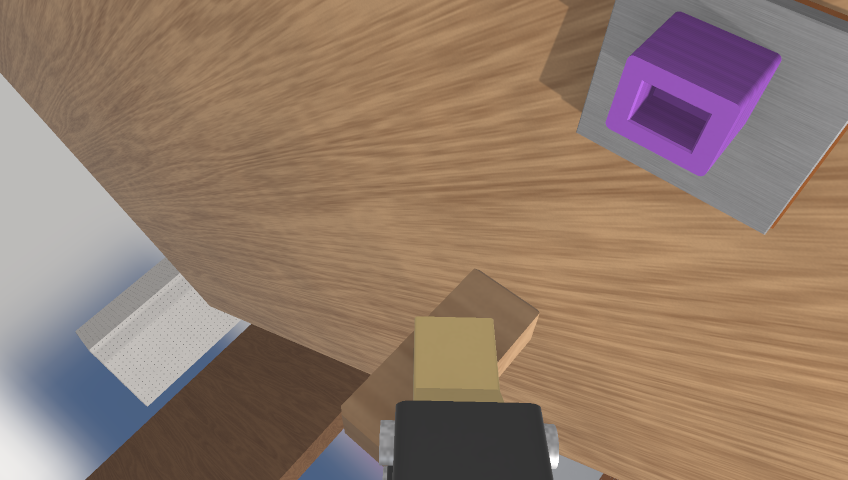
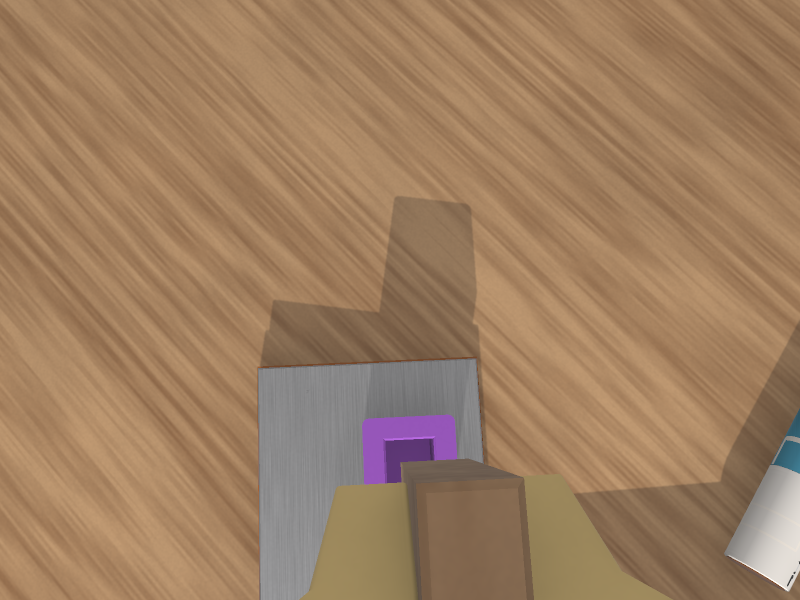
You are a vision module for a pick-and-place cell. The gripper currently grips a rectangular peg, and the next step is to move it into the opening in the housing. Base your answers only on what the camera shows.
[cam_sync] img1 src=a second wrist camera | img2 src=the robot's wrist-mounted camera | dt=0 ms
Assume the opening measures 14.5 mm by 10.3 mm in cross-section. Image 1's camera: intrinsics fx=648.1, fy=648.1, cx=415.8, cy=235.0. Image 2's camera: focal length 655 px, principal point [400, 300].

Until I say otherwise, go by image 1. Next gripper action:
It's lined up and straight, so slide it straight in.
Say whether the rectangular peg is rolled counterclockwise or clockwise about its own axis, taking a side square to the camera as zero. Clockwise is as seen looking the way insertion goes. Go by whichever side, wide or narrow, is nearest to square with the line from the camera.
Counterclockwise
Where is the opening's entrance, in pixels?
[667, 117]
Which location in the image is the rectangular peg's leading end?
[505, 301]
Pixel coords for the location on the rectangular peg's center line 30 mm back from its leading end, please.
[383, 437]
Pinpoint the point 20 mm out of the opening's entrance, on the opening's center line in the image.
[619, 170]
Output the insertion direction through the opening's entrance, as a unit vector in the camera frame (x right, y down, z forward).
[0.65, -0.60, 0.47]
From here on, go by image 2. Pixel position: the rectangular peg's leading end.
[437, 512]
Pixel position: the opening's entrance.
[411, 474]
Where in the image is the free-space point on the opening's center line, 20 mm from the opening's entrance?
[417, 482]
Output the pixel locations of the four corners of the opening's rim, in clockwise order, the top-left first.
[385, 440], [433, 438], [437, 508], [388, 511]
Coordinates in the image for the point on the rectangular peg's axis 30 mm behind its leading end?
[472, 562]
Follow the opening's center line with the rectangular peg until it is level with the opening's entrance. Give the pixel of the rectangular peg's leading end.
[411, 477]
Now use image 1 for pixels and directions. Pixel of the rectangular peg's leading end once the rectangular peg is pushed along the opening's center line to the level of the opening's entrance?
[669, 118]
